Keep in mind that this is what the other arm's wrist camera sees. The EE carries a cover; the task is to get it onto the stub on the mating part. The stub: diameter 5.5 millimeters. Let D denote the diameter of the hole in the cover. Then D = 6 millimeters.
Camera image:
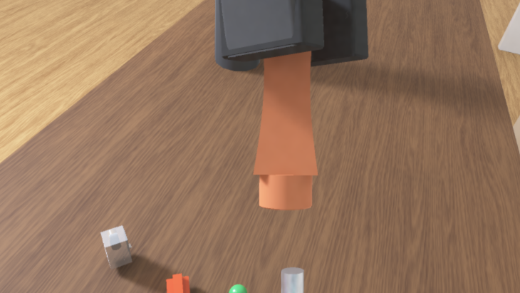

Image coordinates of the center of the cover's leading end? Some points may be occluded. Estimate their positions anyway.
(285, 206)
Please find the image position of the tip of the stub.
(292, 270)
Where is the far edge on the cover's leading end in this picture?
(285, 202)
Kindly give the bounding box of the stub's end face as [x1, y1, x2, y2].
[281, 267, 303, 274]
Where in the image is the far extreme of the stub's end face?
(292, 267)
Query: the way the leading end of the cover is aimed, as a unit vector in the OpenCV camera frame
[-0.01, 1.00, 0.00]
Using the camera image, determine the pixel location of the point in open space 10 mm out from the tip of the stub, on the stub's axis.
(292, 229)
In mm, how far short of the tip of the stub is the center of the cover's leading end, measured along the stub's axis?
15.5 mm
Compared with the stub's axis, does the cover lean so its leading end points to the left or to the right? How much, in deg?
left, 1°
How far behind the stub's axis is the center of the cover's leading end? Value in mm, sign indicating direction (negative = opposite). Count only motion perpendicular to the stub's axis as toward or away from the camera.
+2.4
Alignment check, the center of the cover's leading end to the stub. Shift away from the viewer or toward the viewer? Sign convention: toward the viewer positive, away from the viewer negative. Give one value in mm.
+2.4
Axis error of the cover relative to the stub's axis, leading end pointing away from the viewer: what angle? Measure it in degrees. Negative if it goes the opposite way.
+1
